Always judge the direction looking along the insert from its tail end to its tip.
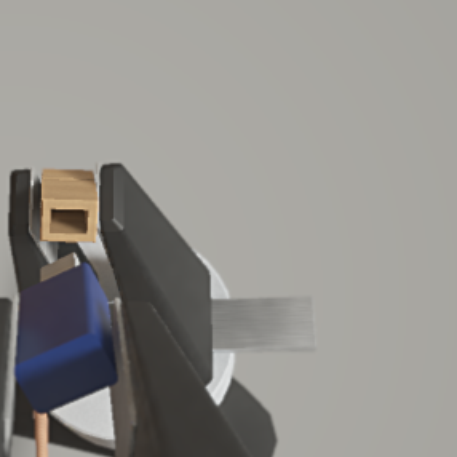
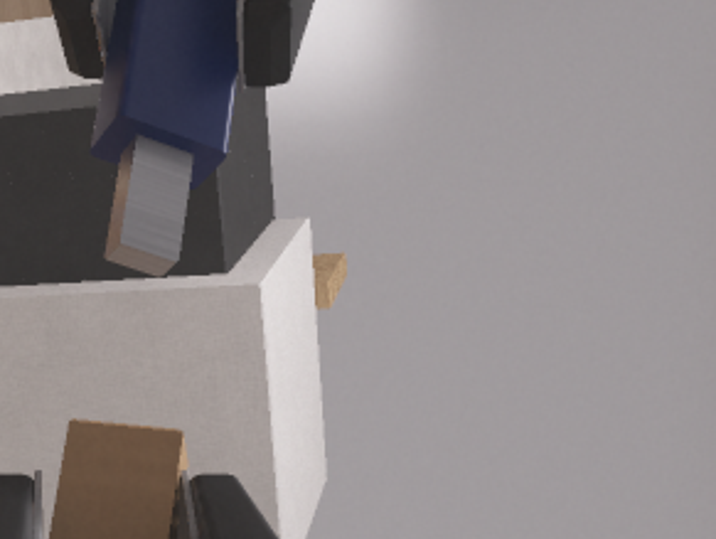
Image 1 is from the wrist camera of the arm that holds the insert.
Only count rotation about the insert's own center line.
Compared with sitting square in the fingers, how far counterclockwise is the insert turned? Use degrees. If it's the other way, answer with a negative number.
29

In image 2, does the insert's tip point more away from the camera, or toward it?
toward
